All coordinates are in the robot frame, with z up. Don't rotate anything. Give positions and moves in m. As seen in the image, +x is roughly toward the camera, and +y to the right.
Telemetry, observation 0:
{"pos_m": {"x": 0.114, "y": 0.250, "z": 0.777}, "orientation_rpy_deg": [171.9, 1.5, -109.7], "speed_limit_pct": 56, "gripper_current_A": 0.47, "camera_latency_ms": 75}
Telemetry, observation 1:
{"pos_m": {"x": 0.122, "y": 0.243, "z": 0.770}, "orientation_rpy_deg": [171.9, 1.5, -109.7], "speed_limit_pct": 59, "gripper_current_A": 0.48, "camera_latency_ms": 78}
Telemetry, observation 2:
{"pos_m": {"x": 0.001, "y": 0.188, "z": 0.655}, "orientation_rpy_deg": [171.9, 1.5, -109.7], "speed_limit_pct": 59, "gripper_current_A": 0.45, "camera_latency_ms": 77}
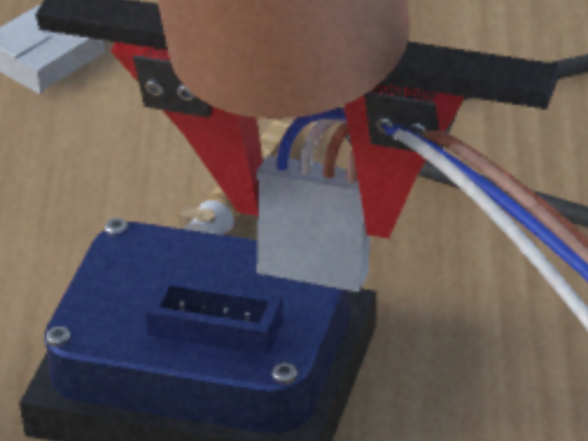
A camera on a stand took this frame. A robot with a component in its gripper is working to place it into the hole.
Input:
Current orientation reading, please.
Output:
[171.9, 1.5, -109.7]
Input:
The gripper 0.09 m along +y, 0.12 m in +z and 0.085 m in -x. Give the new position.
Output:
{"x": -0.084, "y": 0.278, "z": 0.775}
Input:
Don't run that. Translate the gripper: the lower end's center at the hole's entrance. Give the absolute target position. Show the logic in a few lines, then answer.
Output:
Now at {"x": 0.001, "y": 0.188, "z": 0.655}
Move by {"x": -0.008, "y": -0.026, "z": -0.016}
x: 0.001 - 0.008 = -0.007
y: 0.188 - 0.026 = 0.162
z: 0.655 - 0.016 = 0.639
Final answer: {"x": -0.007, "y": 0.162, "z": 0.639}
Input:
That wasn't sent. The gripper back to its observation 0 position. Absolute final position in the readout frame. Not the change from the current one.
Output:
{"x": 0.114, "y": 0.250, "z": 0.777}
